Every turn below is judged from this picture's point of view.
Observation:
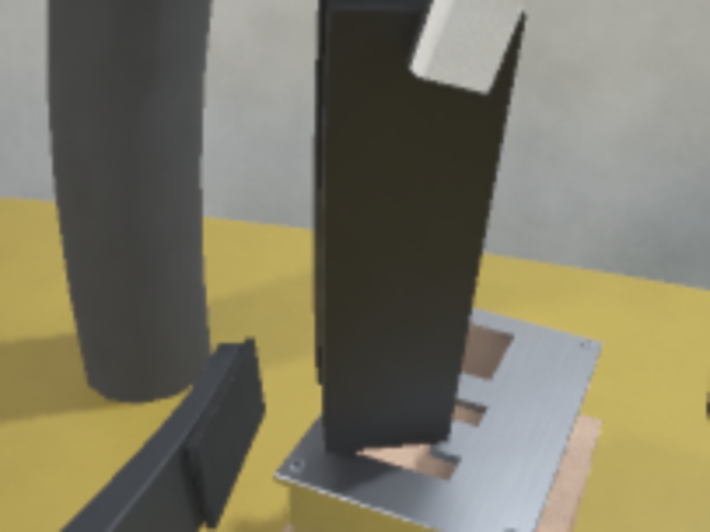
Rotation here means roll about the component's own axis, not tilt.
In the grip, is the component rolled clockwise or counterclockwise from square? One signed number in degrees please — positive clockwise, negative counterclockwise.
8
